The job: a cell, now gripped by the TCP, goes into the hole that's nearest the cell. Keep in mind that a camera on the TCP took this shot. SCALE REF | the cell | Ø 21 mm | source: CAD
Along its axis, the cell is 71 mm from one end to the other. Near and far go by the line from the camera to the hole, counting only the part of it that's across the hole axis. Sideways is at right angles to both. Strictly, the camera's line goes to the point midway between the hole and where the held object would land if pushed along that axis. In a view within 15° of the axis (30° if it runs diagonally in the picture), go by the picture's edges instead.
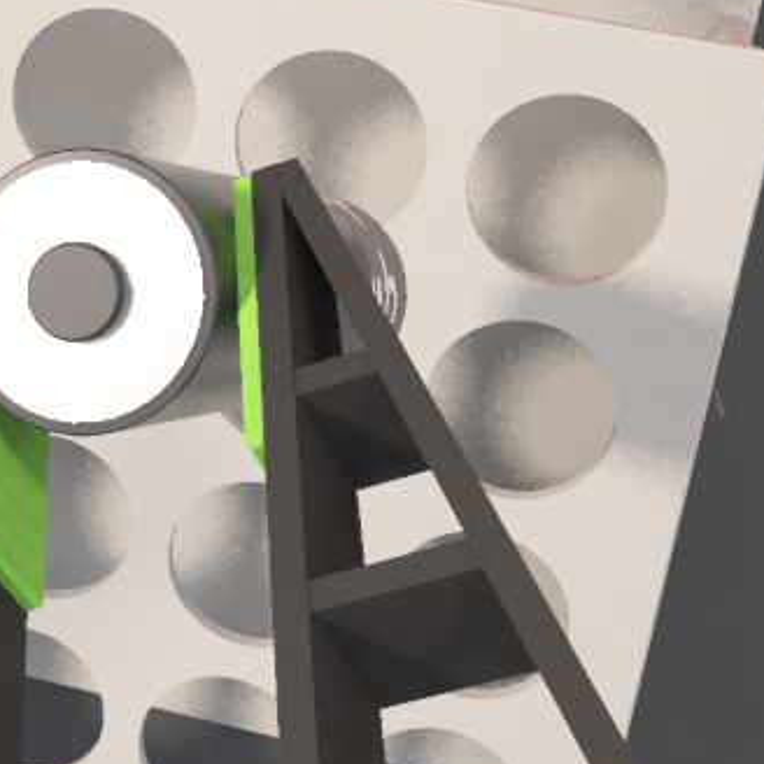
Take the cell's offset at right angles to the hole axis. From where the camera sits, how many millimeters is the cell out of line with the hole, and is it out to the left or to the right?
5.7 mm, to the right
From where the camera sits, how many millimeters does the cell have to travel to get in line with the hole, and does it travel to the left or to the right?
5.7 mm, to the left
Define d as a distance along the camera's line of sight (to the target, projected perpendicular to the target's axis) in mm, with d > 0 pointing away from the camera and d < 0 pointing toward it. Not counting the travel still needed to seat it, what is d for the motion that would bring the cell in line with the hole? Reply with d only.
-5.7
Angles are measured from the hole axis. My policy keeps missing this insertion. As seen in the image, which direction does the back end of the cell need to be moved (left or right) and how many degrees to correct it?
Right, 13 degrees
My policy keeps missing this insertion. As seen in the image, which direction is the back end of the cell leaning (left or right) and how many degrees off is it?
Left, 13 degrees
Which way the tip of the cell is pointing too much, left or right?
It points too much to the right.
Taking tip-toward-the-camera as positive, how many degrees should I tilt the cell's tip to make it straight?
13 degrees
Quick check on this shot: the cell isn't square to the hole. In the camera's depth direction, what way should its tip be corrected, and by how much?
Toward the camera, 13°
